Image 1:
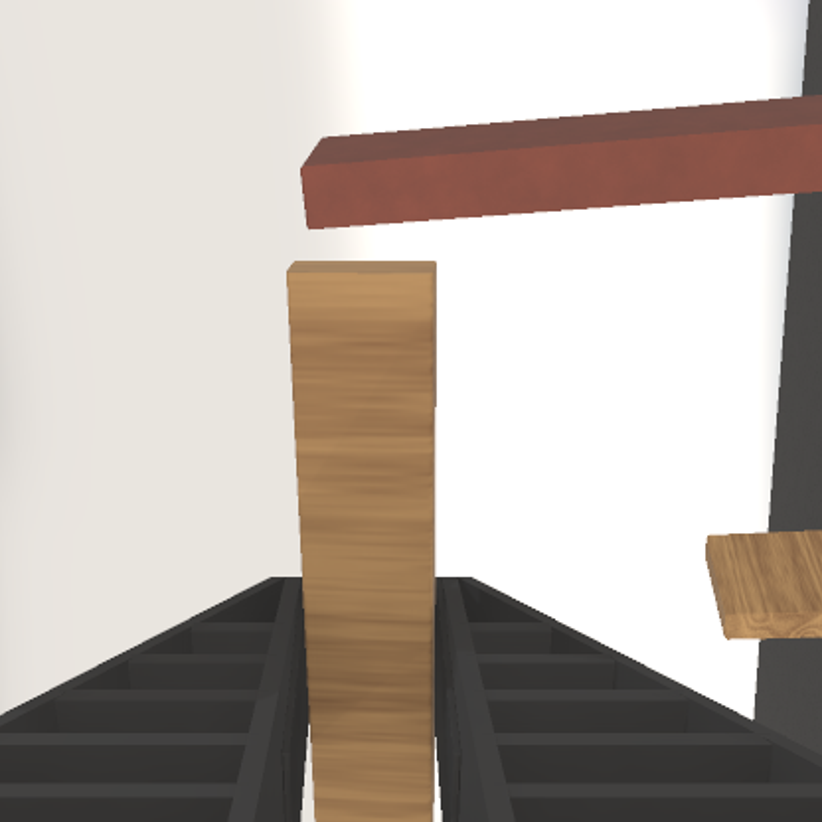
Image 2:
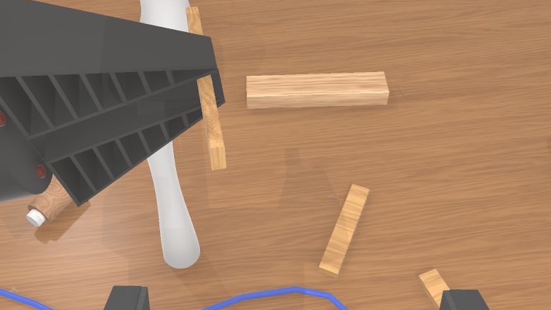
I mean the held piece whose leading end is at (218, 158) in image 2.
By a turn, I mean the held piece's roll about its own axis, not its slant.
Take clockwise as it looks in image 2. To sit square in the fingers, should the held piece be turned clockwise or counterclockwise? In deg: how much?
6 degrees counterclockwise
